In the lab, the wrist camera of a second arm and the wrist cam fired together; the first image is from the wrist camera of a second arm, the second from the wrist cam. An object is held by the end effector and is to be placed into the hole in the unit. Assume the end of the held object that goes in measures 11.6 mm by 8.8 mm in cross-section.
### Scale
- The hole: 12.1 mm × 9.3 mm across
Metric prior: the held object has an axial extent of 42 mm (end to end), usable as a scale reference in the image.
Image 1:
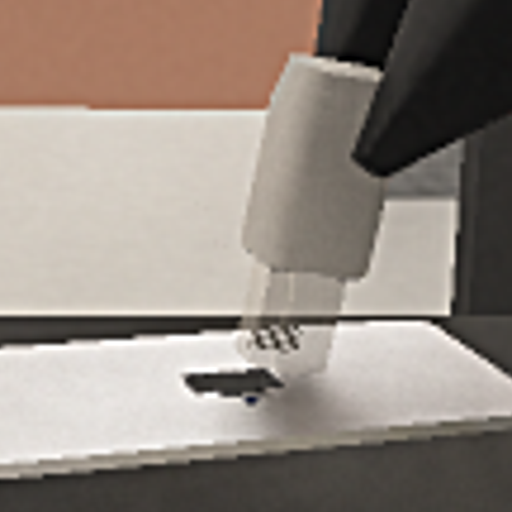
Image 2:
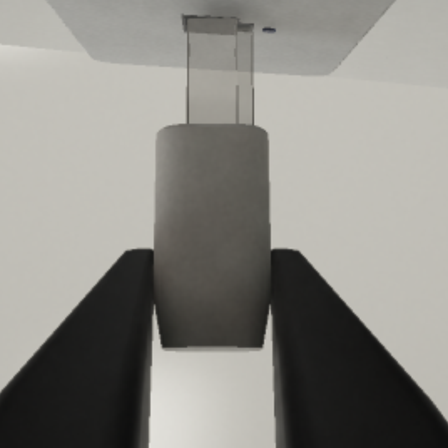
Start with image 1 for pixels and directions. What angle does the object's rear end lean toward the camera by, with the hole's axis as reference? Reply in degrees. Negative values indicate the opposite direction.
0
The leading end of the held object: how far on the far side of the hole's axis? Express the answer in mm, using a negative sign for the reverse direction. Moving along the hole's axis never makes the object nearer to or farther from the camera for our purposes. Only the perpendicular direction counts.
2
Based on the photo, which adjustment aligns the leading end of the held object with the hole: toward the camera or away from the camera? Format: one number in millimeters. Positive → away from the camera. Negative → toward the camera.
-2
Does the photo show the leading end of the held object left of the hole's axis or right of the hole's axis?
right
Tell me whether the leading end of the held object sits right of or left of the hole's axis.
right
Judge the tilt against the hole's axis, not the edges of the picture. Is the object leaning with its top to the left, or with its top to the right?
Top to the right
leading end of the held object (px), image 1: (279, 361)
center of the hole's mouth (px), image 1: (231, 381)
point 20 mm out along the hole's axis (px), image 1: (234, 241)
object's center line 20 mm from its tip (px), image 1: (310, 226)
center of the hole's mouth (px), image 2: (210, 25)
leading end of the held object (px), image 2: (212, 33)
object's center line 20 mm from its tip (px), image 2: (212, 175)
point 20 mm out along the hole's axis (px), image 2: (201, 162)
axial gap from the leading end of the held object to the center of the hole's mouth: 2 mm
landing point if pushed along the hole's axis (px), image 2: (213, 16)
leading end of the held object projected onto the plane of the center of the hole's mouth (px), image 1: (278, 378)
